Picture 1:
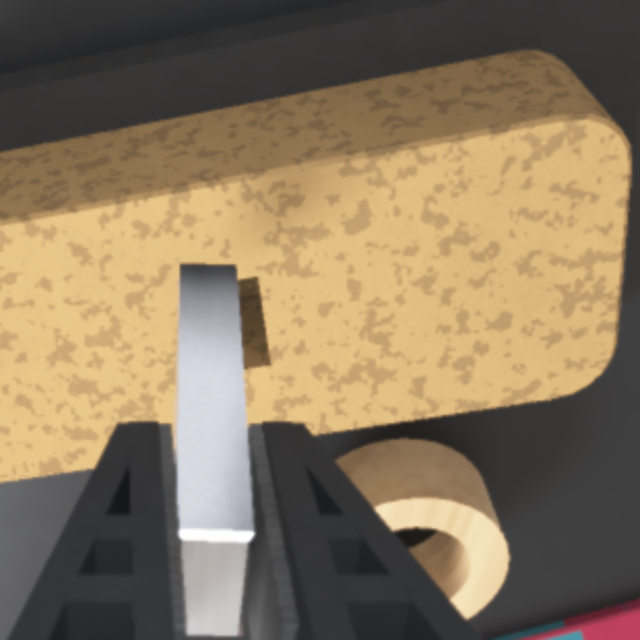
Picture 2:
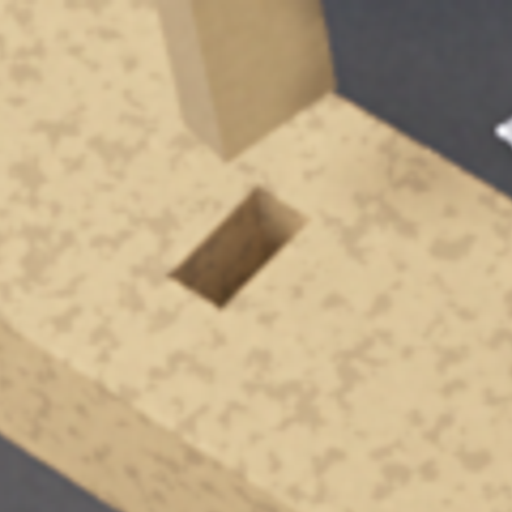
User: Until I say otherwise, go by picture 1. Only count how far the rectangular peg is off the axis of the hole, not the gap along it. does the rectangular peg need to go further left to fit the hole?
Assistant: no
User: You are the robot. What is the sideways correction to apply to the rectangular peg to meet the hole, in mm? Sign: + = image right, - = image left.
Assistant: +4.6 mm
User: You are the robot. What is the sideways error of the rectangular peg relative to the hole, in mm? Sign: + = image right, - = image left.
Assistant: -4.6 mm
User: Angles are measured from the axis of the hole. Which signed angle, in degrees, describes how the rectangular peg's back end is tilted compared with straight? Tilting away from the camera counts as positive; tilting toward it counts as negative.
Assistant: +2°
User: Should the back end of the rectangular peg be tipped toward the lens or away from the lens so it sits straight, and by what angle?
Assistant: Toward the lens, 2°
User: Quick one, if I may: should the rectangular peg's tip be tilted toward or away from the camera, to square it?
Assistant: Away
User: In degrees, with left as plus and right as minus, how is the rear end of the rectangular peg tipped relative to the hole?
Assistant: +2°
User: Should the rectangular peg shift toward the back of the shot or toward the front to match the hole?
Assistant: Toward the back
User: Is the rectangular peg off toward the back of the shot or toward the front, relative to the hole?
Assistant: Toward the front
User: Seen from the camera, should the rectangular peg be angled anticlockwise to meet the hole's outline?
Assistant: Yes
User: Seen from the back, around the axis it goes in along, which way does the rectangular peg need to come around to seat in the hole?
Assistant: Counterclockwise
